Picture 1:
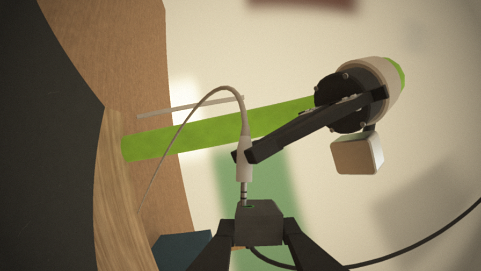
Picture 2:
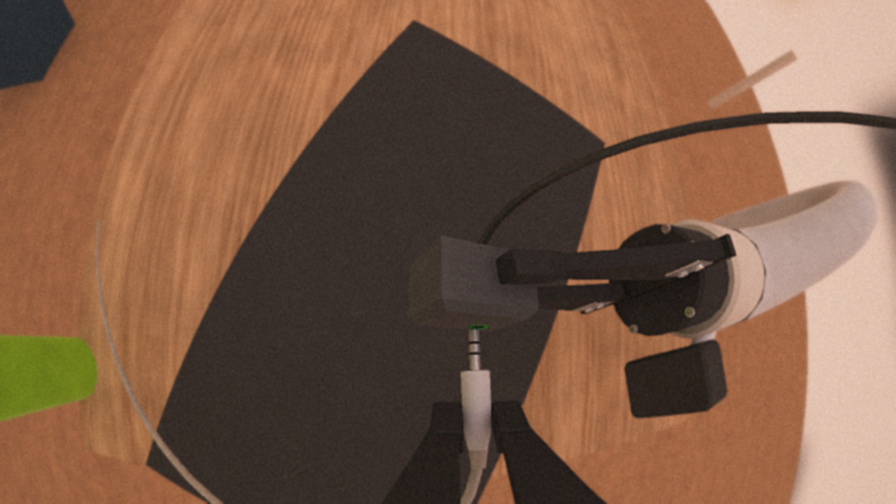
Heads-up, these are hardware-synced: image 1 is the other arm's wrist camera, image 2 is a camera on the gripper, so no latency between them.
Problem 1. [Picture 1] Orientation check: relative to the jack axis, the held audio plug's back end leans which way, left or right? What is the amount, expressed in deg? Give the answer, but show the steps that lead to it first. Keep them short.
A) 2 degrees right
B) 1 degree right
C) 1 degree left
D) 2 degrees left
Leading end at [243, 206]
30 mm back along its center line: [244, 152]
If it were straight, that would be at [242, 152]
The difference has a component of 2.0 px right
At about 1.83 px/mm, that's 2.0 / 1.83 = 1.1 mm
Its back end leans asin(1.1 / 30) = 2° that way, so its leading end points left
Answer: A
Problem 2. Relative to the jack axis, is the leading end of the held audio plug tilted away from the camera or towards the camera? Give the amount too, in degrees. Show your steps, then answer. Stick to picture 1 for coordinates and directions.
If it were straight, the held audio plug would be seen about 76° from end-on
It's seen about 76° from end-on
Its back end leans 76 - 76 = 0°
Answer: 0 degrees
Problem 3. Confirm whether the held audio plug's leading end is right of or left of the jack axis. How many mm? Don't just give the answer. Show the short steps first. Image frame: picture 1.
Leading end at [243, 206], jack at [248, 206]
Gap along the axis ≈ 0.2 mm
Pushed straight in, it lands at [243, 206]
Its miss has a component of 5.7 px left
Scale that way ≈ 1.81 px/mm
Offset = 5.7 / 1.81 = 3.1 mm
Answer: 3.1 mm left
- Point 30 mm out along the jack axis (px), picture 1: [248, 152]
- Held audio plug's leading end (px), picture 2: [473, 329]
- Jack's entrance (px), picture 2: [478, 326]
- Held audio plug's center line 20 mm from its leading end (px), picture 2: [475, 390]
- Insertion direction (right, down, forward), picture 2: [-0.01, -0.92, 0.40]
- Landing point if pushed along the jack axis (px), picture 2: [473, 328]
